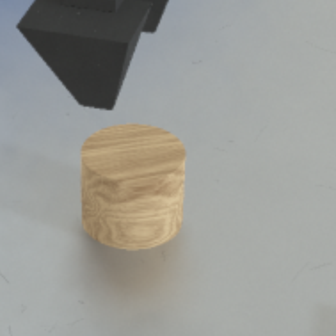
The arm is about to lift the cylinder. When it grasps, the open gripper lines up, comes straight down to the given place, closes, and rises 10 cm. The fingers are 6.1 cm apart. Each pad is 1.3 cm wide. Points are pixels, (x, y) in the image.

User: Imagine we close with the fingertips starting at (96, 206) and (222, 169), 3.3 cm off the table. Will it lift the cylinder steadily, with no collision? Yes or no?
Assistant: No
